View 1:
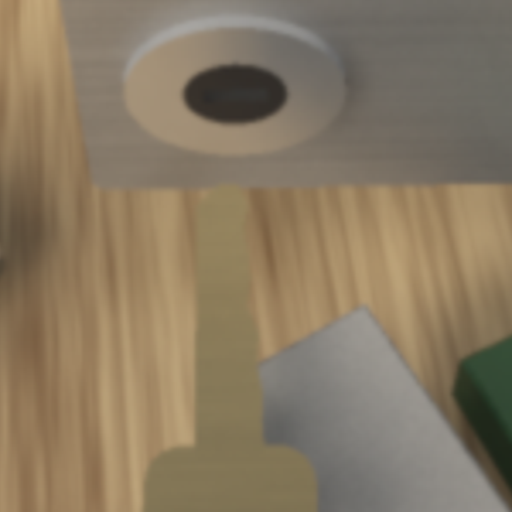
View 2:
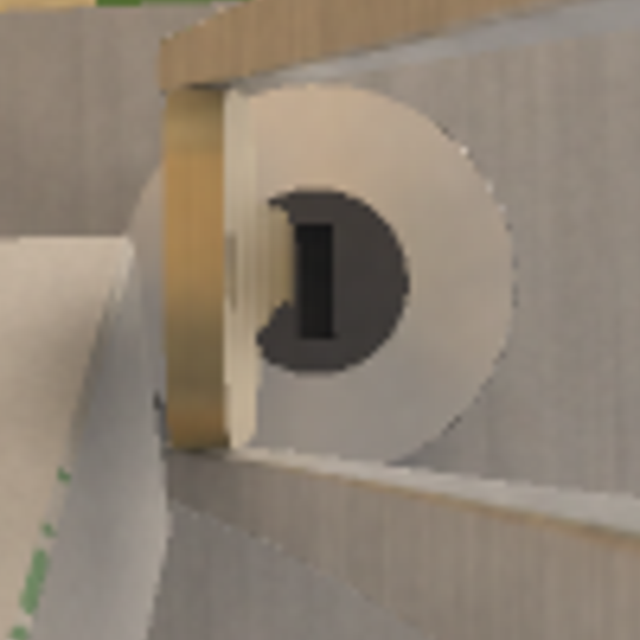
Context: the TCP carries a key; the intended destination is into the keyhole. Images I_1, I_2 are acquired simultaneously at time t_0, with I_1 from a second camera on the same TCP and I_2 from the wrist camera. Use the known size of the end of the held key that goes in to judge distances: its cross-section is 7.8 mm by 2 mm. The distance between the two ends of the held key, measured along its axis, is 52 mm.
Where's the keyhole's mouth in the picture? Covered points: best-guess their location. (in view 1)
(235,95)
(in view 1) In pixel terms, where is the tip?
(228,188)
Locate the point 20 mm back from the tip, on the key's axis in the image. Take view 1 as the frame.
(229,334)
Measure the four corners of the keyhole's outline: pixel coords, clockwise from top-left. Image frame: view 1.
(202,89), (267,88), (267,100), (203,101)
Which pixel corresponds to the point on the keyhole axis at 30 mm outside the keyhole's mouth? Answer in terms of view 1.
(237,305)
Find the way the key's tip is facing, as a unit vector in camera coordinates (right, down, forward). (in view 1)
[-0.01, -0.75, 0.66]
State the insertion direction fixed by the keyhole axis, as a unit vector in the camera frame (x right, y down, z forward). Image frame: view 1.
[-0.01, -0.78, 0.63]
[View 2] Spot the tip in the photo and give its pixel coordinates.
(278,269)
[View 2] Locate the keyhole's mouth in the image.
(315,281)
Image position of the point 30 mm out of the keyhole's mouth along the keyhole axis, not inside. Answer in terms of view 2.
(264,284)
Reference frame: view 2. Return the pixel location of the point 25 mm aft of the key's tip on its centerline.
(244,269)
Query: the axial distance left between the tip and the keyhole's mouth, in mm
13 mm
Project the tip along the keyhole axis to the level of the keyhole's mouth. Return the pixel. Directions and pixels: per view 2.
(299,269)
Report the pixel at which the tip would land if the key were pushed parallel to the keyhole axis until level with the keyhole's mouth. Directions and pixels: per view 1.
(227,100)
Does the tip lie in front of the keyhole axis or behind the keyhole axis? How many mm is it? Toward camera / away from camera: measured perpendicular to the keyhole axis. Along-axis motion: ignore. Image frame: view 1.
behind, 1 mm
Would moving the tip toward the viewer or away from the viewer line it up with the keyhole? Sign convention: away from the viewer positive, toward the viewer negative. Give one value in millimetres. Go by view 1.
-1
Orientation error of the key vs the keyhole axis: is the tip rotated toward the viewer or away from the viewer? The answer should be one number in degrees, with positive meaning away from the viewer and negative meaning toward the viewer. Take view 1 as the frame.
2
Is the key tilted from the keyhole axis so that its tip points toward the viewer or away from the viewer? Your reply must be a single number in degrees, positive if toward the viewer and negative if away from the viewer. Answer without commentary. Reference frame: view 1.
-2
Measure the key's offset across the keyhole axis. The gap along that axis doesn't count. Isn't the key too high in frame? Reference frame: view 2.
Yes
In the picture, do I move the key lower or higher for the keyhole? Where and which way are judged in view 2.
Move it lower in the picture.
